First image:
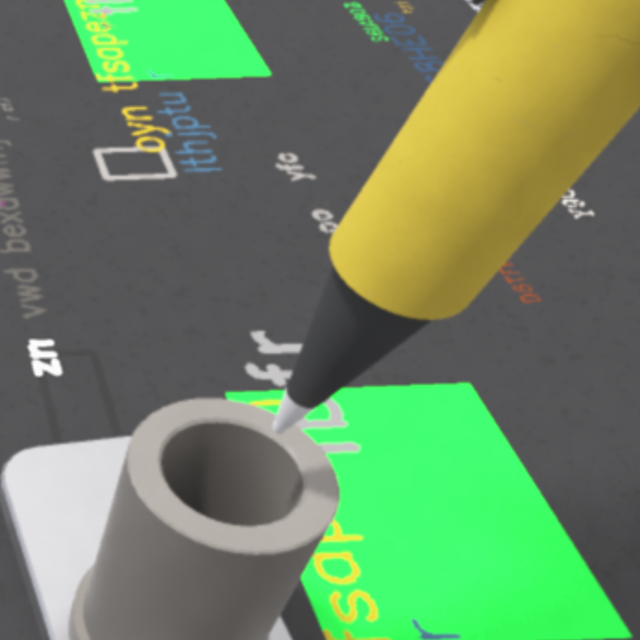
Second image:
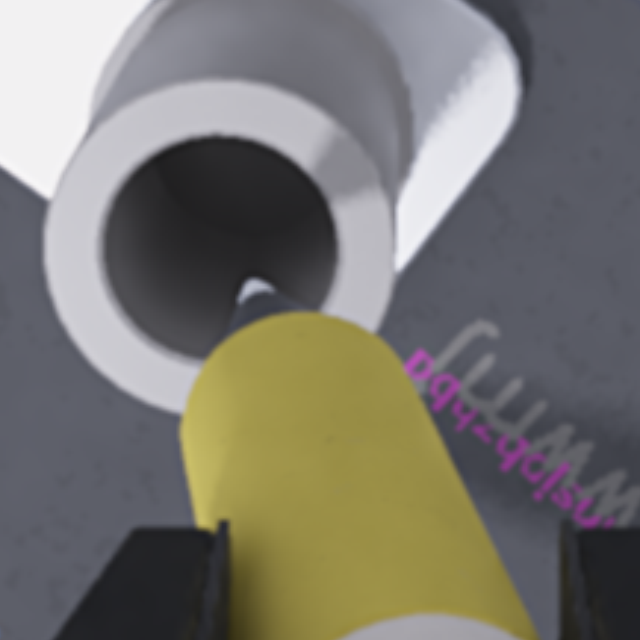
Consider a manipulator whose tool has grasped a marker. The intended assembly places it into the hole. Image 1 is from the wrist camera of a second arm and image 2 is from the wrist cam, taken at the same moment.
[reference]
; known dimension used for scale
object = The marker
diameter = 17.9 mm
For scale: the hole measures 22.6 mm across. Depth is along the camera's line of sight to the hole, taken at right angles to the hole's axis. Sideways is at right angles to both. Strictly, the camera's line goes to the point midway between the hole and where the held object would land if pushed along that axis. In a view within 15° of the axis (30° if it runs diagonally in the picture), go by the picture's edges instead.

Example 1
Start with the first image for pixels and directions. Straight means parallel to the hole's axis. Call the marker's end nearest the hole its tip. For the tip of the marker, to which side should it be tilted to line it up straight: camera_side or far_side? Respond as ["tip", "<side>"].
["tip", "camera_side"]

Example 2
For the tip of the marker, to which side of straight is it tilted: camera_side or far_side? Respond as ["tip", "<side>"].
["tip", "far_side"]

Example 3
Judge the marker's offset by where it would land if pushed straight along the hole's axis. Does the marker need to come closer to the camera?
No.

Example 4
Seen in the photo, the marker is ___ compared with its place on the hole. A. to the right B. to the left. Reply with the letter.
A

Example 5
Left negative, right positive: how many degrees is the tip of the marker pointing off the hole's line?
-9°

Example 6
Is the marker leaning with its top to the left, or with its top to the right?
Top to the right
